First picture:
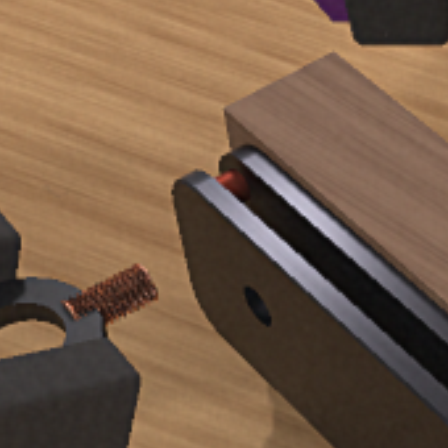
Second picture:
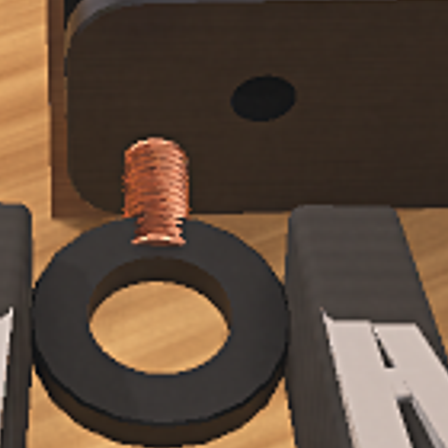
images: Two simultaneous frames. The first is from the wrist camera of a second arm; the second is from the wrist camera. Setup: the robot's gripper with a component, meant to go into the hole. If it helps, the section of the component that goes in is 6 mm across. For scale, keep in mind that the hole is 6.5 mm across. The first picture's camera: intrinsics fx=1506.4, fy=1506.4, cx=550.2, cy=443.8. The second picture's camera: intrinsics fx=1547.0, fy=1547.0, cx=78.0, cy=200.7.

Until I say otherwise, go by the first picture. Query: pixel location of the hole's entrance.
(257, 306)

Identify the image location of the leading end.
(147, 281)

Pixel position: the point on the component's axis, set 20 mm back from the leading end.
(15, 348)

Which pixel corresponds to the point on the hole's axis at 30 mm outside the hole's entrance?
(69, 416)

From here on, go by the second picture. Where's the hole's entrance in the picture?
(263, 99)

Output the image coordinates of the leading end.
(155, 159)

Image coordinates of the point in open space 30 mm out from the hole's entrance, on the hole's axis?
(301, 349)

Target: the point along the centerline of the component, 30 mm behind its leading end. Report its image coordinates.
(161, 435)

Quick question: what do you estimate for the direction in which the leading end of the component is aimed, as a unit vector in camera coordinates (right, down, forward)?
[0.02, -0.76, 0.65]

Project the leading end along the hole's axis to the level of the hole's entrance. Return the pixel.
(149, 83)

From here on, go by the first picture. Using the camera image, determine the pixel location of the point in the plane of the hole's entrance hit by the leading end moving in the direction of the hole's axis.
(207, 248)

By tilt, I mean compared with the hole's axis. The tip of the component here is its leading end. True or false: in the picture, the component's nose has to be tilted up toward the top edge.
True

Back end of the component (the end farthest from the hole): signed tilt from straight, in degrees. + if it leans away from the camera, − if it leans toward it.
2°

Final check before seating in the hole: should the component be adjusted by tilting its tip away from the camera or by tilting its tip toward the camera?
It should be adjusted by tilting its tip 2° away from the camera.

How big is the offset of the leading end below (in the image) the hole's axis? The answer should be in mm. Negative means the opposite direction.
-10.3

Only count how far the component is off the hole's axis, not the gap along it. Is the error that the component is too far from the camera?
Yes

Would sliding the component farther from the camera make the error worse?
Yes

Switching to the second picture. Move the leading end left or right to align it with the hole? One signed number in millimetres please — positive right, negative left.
10.9

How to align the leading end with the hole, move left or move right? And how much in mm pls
right, 10.9 mm
